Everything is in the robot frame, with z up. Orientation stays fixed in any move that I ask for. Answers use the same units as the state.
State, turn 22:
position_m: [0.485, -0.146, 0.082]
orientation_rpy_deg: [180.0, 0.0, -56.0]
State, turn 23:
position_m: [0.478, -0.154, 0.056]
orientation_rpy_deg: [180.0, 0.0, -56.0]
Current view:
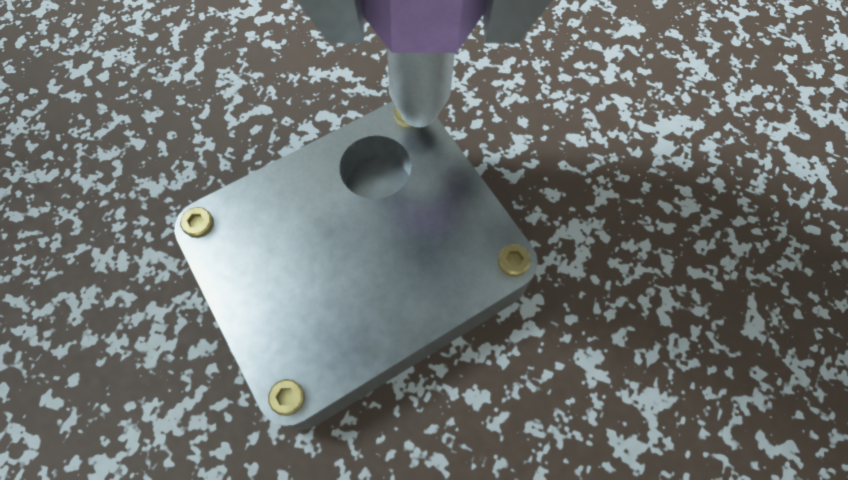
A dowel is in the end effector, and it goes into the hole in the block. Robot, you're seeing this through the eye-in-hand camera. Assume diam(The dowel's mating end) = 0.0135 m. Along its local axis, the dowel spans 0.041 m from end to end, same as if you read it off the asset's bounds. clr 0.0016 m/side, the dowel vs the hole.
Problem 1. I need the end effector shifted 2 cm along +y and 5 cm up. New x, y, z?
[0.478, -0.134, 0.106]
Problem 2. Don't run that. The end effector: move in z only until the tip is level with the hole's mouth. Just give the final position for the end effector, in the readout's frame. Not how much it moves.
[0.478, -0.154, 0.050]
